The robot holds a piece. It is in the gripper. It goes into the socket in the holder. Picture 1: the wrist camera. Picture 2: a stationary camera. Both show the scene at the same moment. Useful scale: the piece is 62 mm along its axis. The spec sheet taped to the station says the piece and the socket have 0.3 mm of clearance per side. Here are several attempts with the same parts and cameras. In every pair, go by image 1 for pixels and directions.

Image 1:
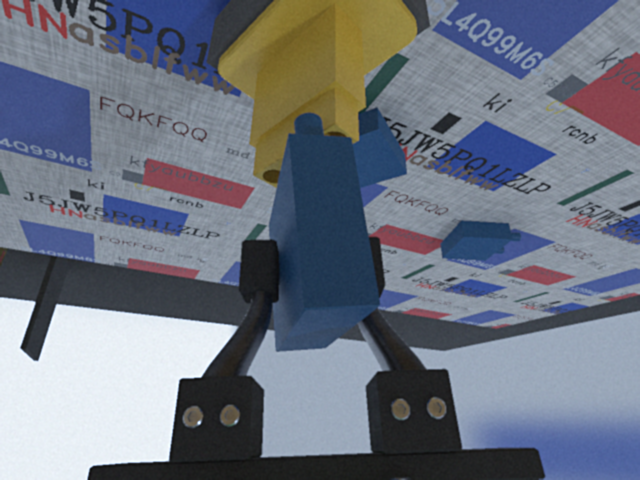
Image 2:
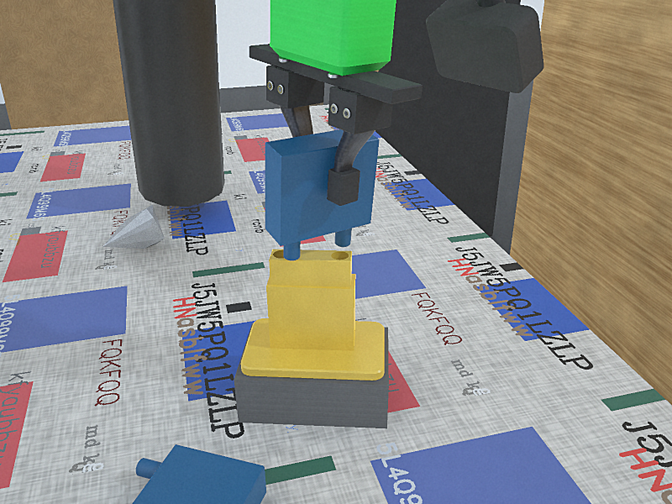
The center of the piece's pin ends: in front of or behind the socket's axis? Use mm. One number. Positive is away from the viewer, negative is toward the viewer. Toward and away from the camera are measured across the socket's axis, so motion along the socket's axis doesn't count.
-5.2

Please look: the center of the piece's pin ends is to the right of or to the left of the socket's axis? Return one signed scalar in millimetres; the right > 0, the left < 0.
-1.0

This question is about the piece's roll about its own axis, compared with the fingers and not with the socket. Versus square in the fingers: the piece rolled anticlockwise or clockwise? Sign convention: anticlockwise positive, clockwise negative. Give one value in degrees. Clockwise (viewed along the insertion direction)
-12.0
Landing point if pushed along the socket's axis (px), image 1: [299, 150]
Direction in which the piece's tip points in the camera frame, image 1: [-0.10, -0.90, 0.42]

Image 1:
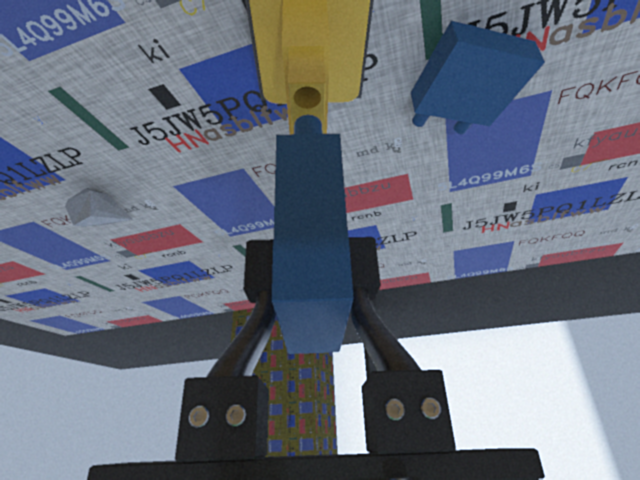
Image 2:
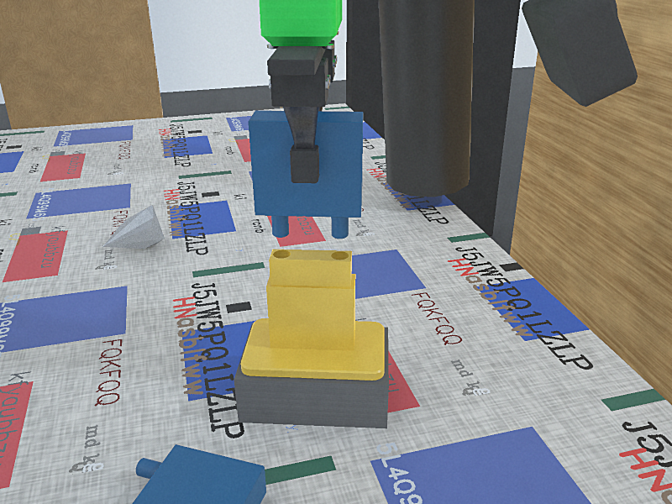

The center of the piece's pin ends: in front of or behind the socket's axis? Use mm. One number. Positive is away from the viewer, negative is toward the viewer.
0.0

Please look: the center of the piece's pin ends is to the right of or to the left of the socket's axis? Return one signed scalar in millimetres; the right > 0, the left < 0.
0.0

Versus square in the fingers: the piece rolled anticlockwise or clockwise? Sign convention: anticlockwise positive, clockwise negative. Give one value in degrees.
0.0
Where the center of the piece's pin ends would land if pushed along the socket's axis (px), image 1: [308, 131]
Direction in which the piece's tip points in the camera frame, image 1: [-0.03, -0.88, 0.47]

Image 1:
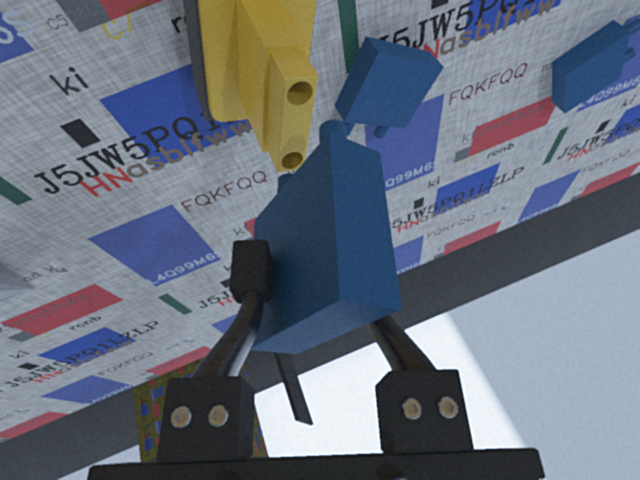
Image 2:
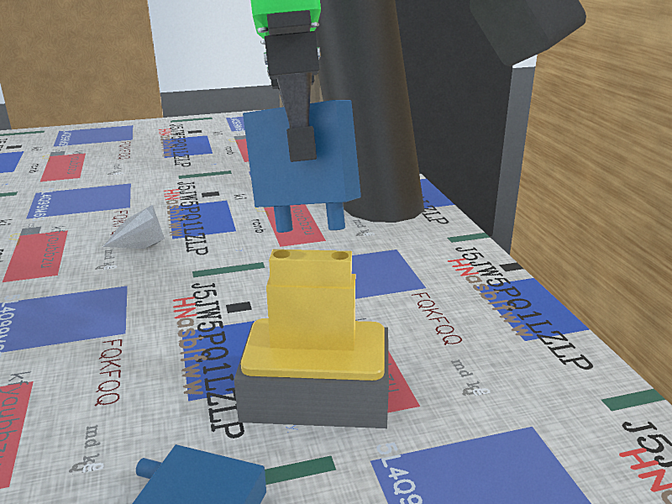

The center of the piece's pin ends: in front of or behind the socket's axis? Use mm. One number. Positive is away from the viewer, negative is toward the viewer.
-0.1

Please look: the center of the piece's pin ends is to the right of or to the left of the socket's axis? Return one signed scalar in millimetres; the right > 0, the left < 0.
0.1

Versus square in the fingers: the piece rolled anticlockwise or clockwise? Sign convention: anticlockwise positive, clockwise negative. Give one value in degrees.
-30.6
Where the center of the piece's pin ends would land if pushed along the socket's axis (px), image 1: [295, 129]
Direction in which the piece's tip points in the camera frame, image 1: [-0.03, -0.88, 0.47]

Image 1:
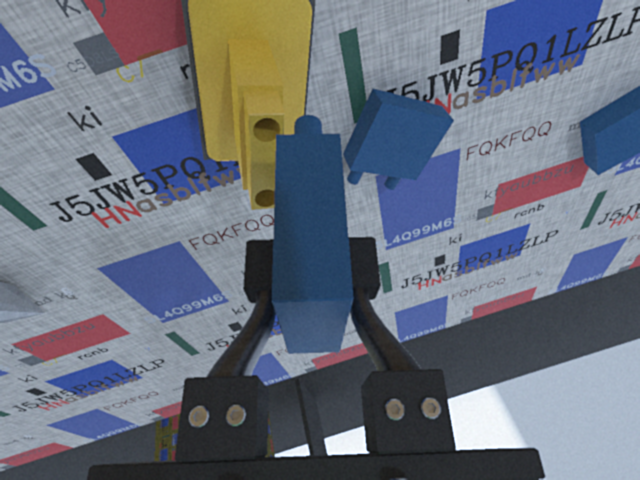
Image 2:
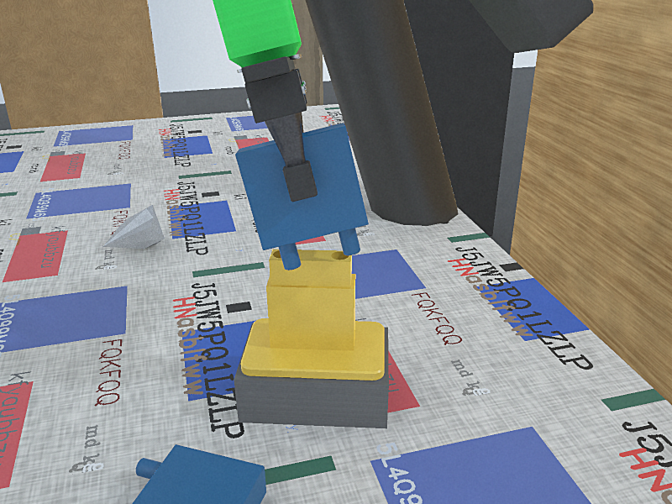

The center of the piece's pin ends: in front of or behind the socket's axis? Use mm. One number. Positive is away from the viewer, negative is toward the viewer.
-3.4

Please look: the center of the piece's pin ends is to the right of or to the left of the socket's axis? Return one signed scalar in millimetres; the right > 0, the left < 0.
15.6

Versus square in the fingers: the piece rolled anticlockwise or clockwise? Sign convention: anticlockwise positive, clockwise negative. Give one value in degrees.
0.0
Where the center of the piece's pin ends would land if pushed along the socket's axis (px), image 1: [306, 147]
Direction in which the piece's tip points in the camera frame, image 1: [-0.03, -0.88, 0.47]

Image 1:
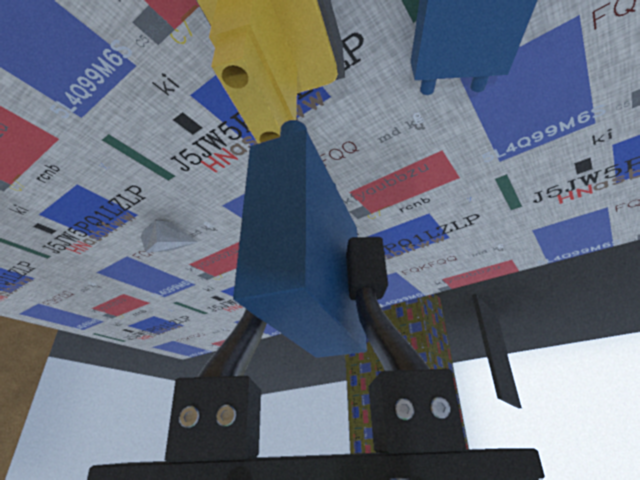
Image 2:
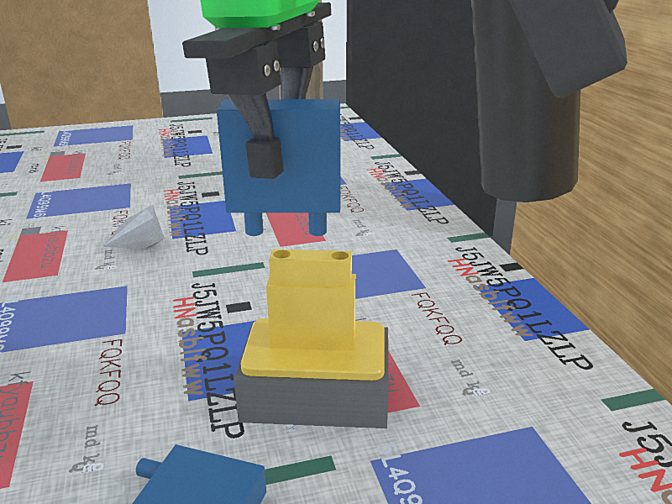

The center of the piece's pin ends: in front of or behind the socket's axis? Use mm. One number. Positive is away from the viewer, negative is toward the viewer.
0.7

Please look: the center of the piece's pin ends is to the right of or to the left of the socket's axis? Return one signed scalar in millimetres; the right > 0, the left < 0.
21.5

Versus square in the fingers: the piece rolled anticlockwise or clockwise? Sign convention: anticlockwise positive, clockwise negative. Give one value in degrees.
20.4
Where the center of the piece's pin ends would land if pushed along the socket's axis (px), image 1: [310, 117]
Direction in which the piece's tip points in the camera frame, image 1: [-0.02, -0.85, 0.53]

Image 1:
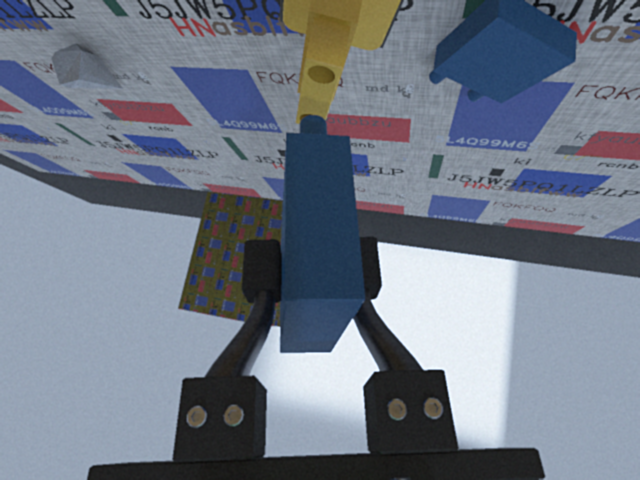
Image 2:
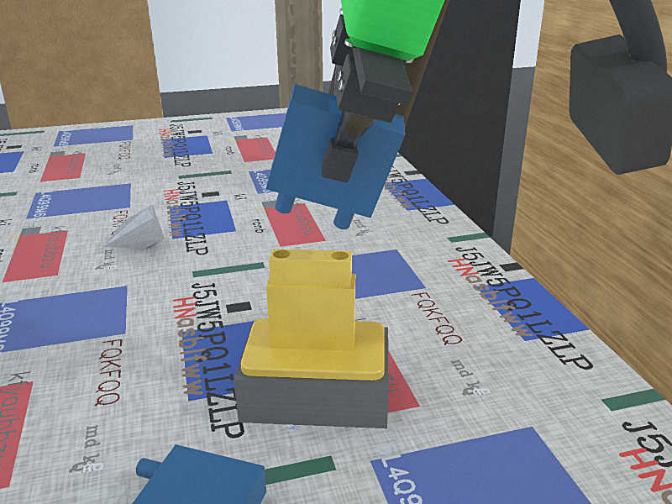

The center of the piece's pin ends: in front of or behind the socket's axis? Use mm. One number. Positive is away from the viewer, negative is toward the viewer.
-1.4

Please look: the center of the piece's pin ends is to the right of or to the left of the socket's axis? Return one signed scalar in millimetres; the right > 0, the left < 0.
1.7

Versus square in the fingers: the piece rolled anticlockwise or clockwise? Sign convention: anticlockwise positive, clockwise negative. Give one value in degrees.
-6.0
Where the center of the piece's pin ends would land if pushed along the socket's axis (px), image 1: [320, 98]
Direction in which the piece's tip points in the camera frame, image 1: [-0.03, -0.88, 0.47]
